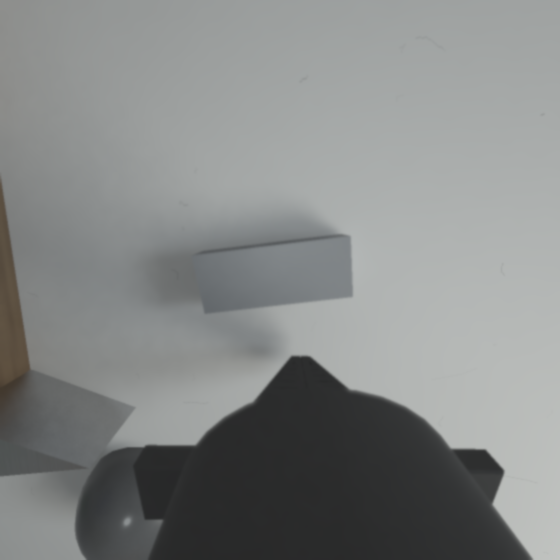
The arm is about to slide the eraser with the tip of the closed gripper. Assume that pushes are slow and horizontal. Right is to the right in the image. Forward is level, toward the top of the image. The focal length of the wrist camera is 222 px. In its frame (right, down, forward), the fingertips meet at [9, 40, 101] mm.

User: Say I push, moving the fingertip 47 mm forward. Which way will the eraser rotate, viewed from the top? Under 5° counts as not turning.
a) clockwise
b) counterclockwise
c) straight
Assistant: b
